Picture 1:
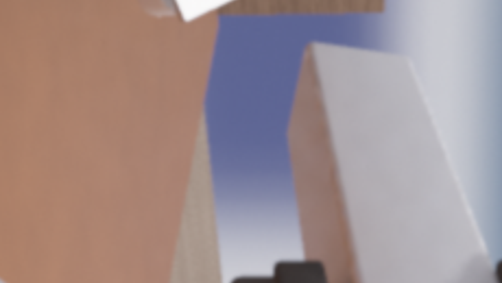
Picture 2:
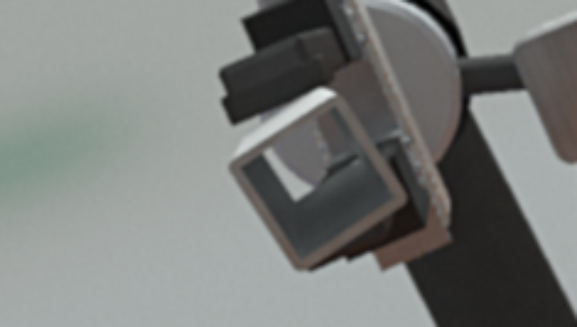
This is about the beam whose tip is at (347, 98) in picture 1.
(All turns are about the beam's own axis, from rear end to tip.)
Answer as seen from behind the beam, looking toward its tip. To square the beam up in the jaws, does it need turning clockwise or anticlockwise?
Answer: Anticlockwise
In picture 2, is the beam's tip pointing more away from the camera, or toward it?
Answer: Toward
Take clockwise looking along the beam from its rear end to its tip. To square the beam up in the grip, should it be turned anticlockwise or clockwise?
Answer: Anticlockwise
